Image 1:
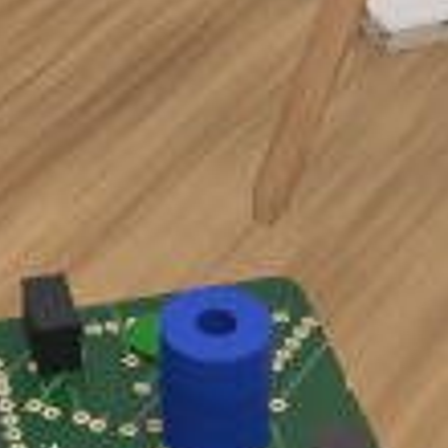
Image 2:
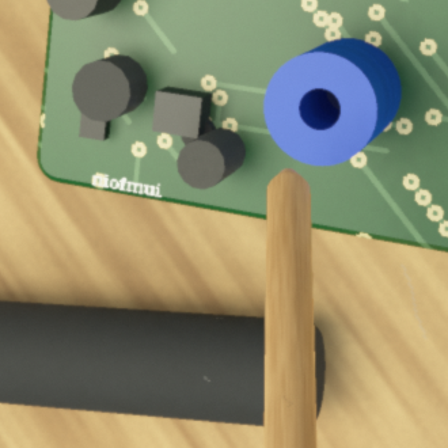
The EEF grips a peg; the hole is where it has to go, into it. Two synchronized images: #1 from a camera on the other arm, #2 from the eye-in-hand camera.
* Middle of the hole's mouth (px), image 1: (216, 322)
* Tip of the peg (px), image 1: (261, 222)
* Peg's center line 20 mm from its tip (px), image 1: (331, 37)
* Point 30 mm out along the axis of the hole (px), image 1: (218, 78)
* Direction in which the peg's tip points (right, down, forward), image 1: [-0.33, 0.93, 0.14]
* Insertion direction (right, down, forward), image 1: [0.04, 0.87, 0.49]
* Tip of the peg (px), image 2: (288, 175)
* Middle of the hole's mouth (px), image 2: (319, 109)
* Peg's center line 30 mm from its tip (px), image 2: (290, 407)
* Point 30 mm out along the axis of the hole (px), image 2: (243, 160)
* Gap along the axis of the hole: 11.9 mm
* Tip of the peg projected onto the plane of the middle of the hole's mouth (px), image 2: (315, 153)
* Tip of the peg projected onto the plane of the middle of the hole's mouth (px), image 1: (259, 314)
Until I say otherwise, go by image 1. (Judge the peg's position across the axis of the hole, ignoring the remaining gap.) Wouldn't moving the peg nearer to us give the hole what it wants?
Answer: Yes
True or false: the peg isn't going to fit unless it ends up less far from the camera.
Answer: True
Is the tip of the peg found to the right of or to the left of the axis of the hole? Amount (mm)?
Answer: Right, 4.4 mm
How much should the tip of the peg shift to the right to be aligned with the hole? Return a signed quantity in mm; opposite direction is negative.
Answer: -4.4
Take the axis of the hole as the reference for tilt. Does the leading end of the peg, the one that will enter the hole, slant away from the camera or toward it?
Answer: toward
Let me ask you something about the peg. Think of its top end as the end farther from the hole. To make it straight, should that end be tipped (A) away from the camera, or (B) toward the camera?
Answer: B
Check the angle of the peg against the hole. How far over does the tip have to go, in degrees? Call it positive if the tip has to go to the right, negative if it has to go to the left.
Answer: +19°
